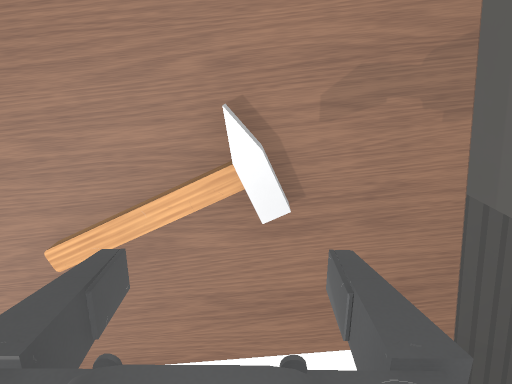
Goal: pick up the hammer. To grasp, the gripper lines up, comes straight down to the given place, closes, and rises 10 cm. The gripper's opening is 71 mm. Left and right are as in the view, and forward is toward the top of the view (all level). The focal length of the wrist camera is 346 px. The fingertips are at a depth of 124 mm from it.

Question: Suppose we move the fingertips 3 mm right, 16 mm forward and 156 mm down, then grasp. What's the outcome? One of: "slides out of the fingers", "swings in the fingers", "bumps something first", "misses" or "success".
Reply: success

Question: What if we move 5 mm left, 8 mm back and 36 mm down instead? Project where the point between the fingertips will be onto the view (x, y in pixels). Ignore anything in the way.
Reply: (223, 245)

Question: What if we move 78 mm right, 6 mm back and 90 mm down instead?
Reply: (367, 202)
